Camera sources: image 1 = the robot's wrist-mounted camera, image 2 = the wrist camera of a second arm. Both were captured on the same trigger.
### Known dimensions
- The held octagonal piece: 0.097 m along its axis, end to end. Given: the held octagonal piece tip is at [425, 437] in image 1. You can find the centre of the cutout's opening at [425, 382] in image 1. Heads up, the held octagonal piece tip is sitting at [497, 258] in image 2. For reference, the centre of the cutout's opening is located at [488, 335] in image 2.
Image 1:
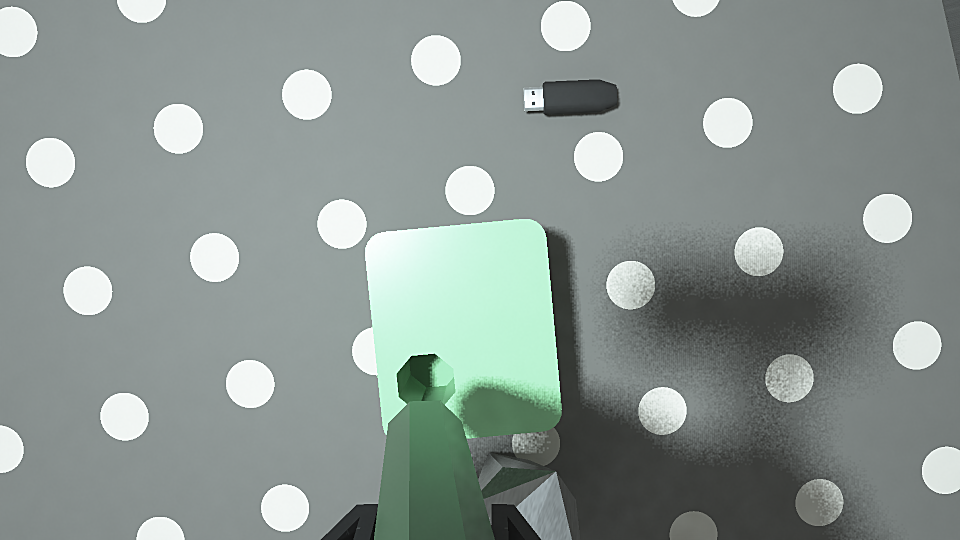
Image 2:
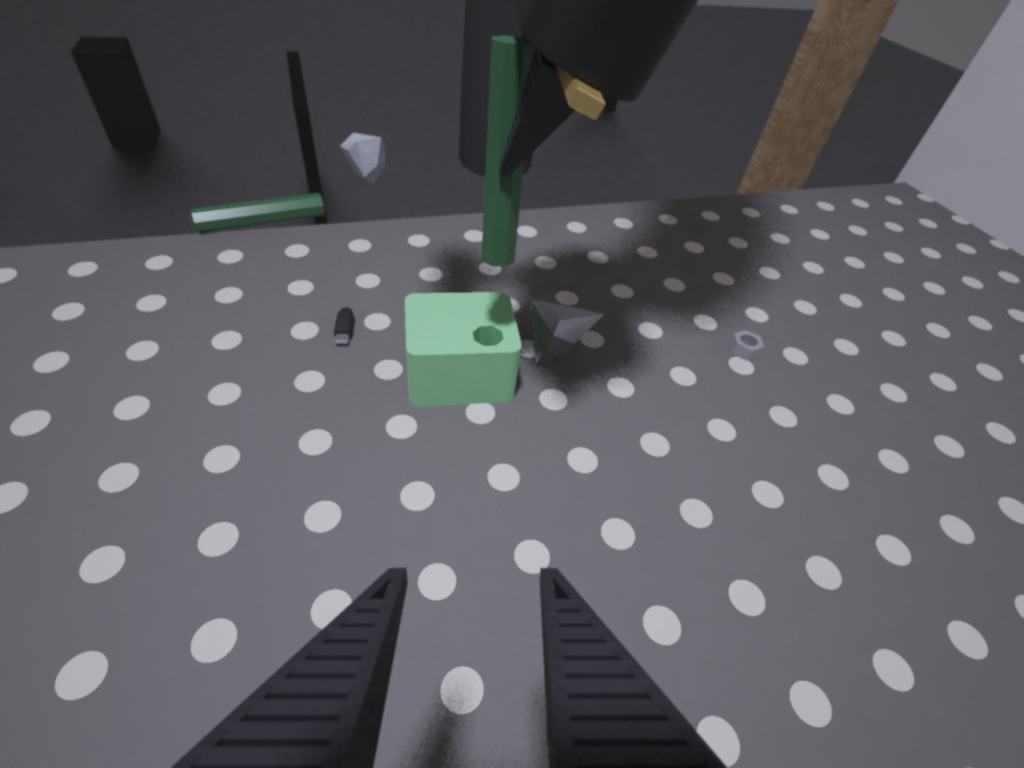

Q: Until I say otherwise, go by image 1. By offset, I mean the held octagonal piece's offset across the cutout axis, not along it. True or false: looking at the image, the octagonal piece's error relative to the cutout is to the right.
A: True

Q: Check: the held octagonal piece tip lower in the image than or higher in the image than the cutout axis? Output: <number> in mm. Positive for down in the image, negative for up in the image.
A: 1.8

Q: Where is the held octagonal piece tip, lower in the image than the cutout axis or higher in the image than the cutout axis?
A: Lower

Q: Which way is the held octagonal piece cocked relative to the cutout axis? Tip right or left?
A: Left

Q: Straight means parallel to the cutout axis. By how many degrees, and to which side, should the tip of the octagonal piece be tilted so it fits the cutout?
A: 6° to the right
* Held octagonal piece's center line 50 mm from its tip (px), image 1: [431, 524]
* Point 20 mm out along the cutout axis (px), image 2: [490, 308]
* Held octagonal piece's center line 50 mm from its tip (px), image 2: [504, 159]
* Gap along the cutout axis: 49.7 mm
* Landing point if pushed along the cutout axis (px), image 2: [491, 331]
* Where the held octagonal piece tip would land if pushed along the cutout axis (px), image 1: [439, 388]

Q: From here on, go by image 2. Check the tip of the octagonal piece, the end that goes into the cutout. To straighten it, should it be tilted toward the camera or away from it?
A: Away from it

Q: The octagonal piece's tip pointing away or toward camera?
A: toward

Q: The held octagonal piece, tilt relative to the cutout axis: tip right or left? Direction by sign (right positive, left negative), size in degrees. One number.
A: 1

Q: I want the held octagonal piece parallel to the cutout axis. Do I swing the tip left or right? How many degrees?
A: Left, 1 degree
